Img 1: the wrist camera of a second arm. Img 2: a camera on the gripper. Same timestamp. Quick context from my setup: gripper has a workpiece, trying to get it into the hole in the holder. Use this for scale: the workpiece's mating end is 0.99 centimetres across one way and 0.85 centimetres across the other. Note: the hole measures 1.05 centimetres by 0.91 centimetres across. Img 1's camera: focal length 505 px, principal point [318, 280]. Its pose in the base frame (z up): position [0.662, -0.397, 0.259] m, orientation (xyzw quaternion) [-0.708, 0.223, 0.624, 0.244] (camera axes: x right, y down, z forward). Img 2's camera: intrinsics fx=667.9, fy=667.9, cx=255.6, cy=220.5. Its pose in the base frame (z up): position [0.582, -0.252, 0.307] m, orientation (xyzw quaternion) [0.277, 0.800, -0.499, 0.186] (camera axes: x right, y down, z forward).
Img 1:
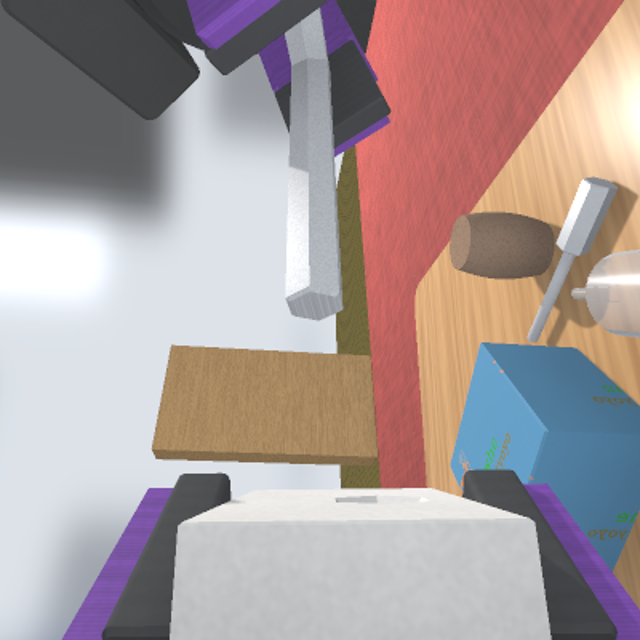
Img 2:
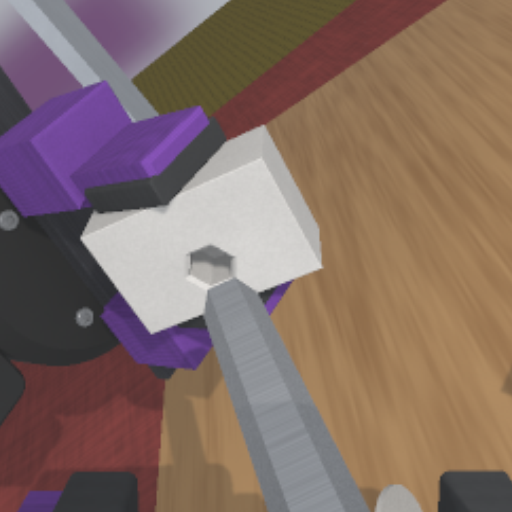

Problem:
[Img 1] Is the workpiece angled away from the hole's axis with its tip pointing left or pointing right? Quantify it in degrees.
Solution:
1° right

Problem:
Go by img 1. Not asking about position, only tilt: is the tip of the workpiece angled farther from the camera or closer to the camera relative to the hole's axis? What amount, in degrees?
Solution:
18° closer

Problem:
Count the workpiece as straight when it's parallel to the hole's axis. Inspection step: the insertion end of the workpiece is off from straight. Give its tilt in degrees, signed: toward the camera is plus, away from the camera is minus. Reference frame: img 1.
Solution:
18°

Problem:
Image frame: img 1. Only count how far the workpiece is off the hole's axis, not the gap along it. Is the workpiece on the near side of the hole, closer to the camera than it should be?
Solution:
No

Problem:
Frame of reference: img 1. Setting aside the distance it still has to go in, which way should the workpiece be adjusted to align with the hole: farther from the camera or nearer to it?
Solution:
Nearer
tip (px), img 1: [314, 306]
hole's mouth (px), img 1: [380, 499]
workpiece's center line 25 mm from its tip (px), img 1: [313, 197]
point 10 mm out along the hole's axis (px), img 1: [376, 413]
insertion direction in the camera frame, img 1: [0.01, 0.94, -0.33]
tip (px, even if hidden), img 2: [229, 302]
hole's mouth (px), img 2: [210, 268]
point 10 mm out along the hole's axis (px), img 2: [205, 296]
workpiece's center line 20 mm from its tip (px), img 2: [257, 367]
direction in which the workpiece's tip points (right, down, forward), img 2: [-0.23, -0.36, 0.90]
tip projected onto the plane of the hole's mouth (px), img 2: [239, 220]
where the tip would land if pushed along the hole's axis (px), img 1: [316, 493]
